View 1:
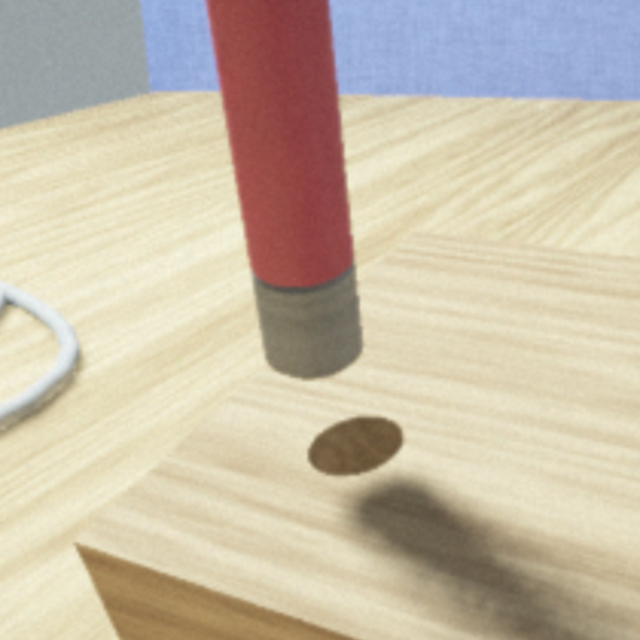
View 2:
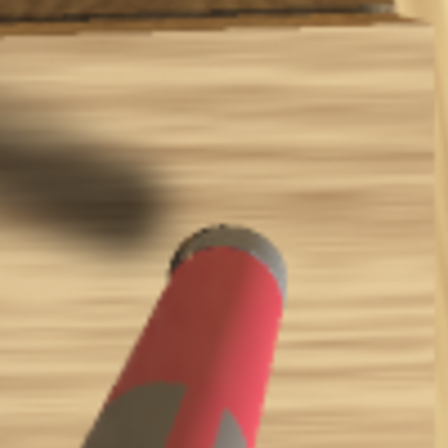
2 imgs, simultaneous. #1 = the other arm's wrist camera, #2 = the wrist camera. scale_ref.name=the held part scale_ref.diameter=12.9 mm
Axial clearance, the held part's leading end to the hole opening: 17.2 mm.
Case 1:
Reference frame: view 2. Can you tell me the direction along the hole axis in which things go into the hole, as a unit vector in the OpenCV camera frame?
[0.00, -0.15, 0.99]

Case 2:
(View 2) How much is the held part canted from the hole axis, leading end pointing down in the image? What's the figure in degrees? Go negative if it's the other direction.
-1

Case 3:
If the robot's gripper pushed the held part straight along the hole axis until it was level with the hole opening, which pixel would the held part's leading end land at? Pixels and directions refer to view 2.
[220, 254]

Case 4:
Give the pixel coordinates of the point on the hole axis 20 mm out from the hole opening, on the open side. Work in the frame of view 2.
[237, 311]

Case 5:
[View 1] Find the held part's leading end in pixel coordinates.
[314, 354]

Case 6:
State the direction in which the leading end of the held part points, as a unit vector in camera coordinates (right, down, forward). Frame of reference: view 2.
[0.15, -0.16, 0.97]

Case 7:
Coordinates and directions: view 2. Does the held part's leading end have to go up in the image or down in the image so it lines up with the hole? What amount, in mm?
down, 3.2 mm

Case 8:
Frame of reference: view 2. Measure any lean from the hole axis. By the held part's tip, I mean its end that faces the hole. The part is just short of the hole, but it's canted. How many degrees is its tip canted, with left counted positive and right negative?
-9°

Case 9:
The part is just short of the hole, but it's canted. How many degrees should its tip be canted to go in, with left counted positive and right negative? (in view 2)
+9°

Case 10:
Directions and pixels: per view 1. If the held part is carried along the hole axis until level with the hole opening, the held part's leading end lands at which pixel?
[344, 459]

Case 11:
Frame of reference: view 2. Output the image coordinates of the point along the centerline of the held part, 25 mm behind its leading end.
[215, 326]

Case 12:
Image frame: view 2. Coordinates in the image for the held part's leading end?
[232, 279]

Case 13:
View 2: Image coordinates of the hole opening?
[222, 279]

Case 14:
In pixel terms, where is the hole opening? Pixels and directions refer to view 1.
[355, 445]

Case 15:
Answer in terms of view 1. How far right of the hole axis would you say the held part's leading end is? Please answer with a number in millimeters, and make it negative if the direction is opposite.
-2.0

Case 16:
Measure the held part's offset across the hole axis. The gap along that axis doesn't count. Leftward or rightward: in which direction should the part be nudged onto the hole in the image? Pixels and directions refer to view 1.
Rightward
